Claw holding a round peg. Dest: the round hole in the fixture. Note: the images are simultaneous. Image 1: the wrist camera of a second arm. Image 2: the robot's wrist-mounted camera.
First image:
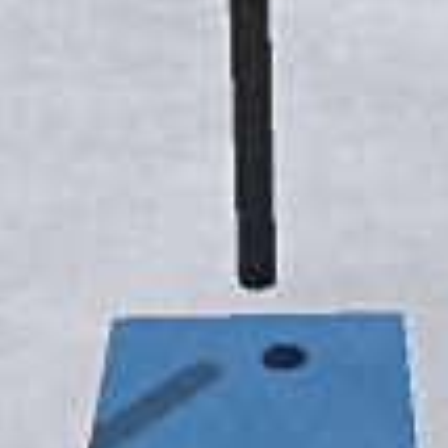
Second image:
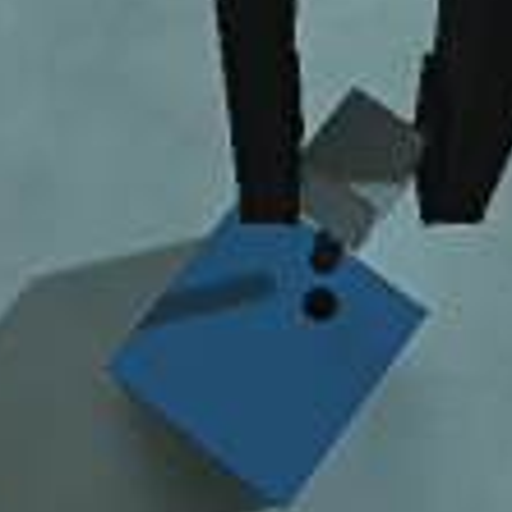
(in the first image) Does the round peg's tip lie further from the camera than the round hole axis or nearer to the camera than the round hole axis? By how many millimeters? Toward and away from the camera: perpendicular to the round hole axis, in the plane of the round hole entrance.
Further, 4.9 mm
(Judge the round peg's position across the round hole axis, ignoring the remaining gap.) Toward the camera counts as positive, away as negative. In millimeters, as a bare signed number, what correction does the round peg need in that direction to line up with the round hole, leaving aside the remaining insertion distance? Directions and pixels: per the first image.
4.9
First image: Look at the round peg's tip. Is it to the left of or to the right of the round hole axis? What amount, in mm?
Left, 3.3 mm
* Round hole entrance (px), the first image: x=283, y=356
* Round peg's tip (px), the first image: x=257, y=280
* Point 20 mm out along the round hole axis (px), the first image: x=283, y=214
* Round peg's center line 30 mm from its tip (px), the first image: x=251, y=62
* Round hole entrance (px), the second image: x=319, y=304
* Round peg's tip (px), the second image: x=324, y=260
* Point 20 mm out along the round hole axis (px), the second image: x=331, y=283
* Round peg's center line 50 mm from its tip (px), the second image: x=354, y=180
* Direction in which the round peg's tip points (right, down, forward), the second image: [0.00, 0.26, 0.96]
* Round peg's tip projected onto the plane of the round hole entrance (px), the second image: x=319, y=270
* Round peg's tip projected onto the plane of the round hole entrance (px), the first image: x=257, y=336
